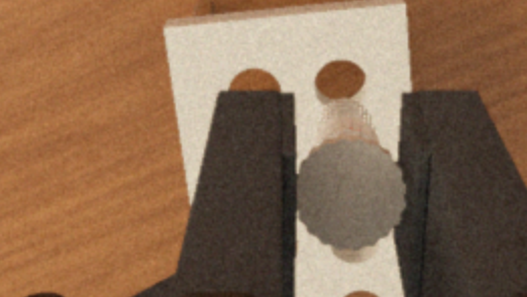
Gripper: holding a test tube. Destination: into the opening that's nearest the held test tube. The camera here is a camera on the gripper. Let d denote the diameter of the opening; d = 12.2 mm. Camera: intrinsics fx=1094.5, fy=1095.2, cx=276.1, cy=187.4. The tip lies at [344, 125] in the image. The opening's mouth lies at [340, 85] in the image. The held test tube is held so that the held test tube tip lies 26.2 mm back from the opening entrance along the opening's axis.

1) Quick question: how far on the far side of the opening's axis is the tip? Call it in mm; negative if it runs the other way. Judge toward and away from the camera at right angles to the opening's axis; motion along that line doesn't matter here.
-0.1
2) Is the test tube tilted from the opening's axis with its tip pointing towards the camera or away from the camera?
away
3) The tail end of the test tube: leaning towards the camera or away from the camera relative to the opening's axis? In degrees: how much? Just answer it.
towards, 15°
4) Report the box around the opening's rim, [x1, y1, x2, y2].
[313, 59, 368, 111]
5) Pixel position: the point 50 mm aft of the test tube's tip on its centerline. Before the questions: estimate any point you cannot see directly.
[346, 155]
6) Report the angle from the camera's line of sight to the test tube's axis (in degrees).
6°
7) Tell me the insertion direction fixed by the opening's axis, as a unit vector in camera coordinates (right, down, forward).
[0.02, -0.39, 0.92]
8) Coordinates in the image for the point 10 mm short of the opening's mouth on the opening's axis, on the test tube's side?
[342, 99]
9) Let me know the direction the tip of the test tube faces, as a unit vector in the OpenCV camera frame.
[0.06, -0.15, 0.99]
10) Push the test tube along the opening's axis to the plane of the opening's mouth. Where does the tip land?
[339, 85]
